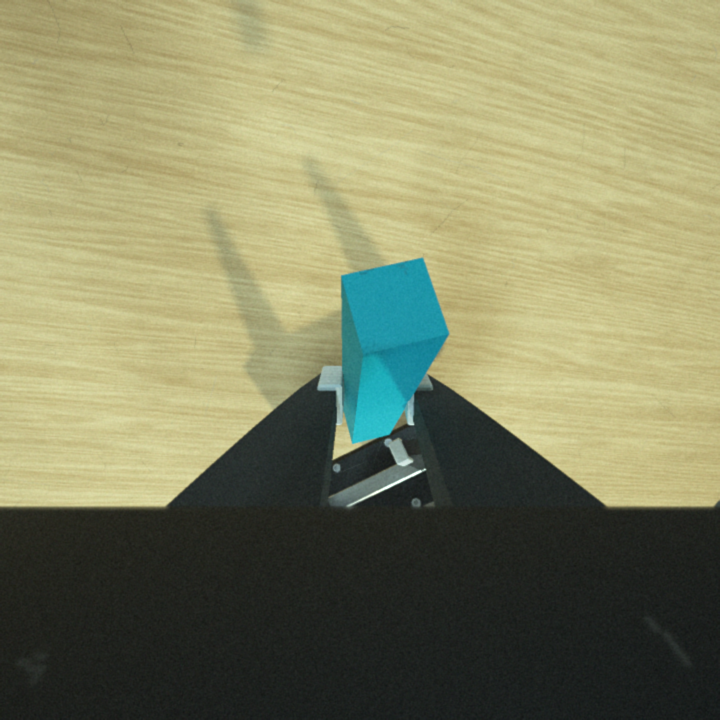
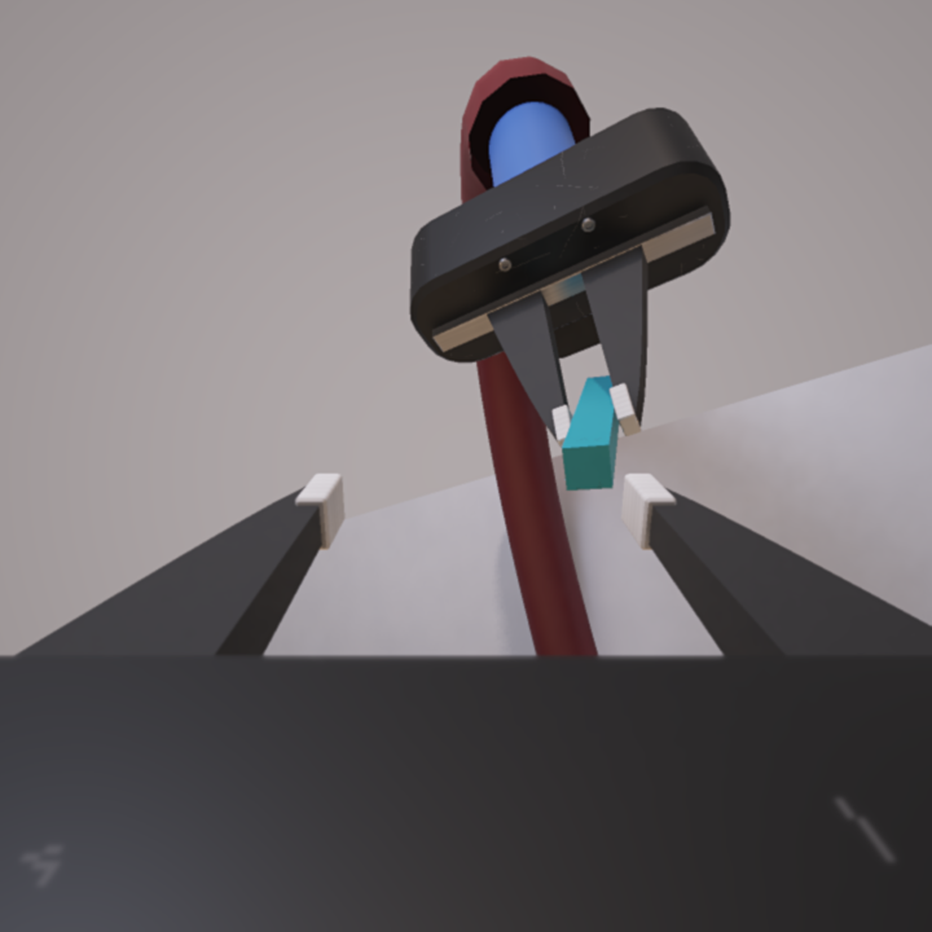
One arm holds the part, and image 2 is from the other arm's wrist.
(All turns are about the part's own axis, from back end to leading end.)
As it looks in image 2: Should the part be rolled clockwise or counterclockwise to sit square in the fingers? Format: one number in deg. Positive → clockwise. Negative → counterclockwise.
-15

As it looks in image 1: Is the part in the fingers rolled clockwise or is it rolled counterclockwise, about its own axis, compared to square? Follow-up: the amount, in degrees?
15° counterclockwise
